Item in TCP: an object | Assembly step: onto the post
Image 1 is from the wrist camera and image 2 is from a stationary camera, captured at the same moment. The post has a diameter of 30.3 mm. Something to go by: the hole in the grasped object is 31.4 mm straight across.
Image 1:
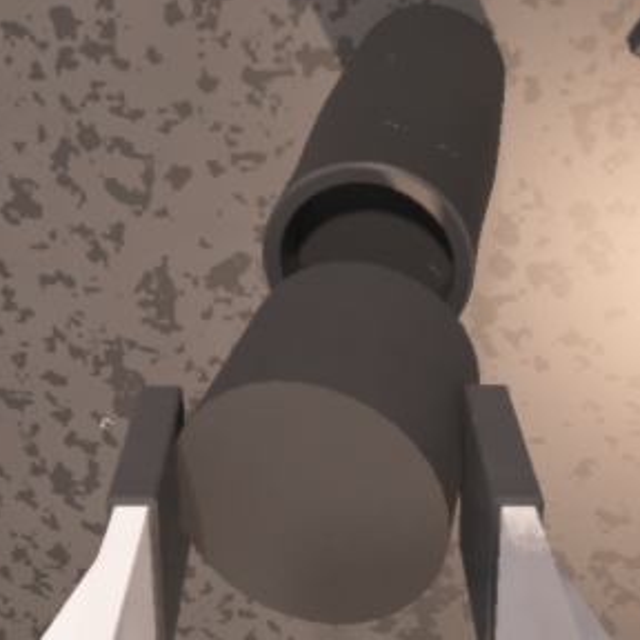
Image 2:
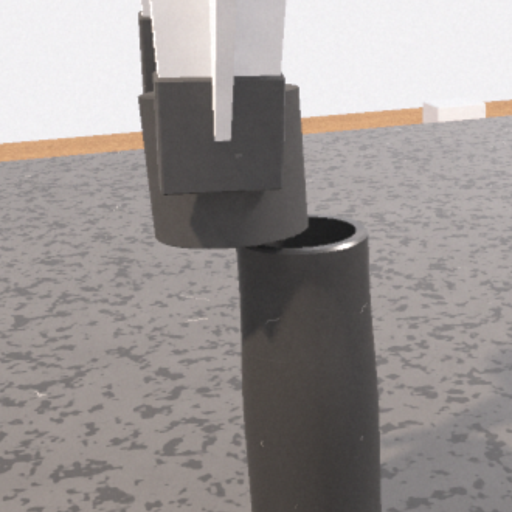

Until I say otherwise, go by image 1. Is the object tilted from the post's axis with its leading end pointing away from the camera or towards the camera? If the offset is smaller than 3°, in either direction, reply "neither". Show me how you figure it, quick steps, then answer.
If it were straight, the object would be seen about 34° from end-on
It's seen about 35° from end-on
Its tail end leans 35 - 34 = 1° away from the camera, so its leading end points towards the camera
=> neither
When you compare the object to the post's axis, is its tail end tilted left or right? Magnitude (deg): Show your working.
Leading end at (361, 367)
30 mm back along its center line: (305, 506)
If it were straight, that would be at (320, 508)
The difference has a component of 15.0 px left
At about 8.62 px/mm, that's 15.0 / 8.62 = 1.7 mm
Its tail end leans asin(1.7 / 30) = 3° that way, so its leading end points right
=> 3° left
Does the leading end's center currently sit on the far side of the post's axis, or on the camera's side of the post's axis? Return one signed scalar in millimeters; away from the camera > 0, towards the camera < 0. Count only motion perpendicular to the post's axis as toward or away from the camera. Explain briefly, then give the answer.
Image 1: leading end at (361, 367), post at (365, 263)
Image 2: leading end at (232, 230), post at (301, 231)
Let g be the gap along the axis, d the offset away from image 1's camera, and s the offset to the right in image 1
s ≈ 3.7 mm
In image 1 it looks 14.1 mm out along the axis: 0.48 g + 0.88 d - 0.02 s = 14.1
In image 2 it looks 0.9 mm out along the axis: 0.96 g + 0.02 d - 0.28 s = 0.9
Solving: g = 1.7 mm, d = 15.2 mm
=> 15.2
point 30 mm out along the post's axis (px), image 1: (324, 384)
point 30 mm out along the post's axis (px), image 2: (294, 95)
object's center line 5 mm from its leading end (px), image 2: (230, 208)
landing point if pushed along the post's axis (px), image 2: (232, 238)
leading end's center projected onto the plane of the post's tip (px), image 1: (363, 360)
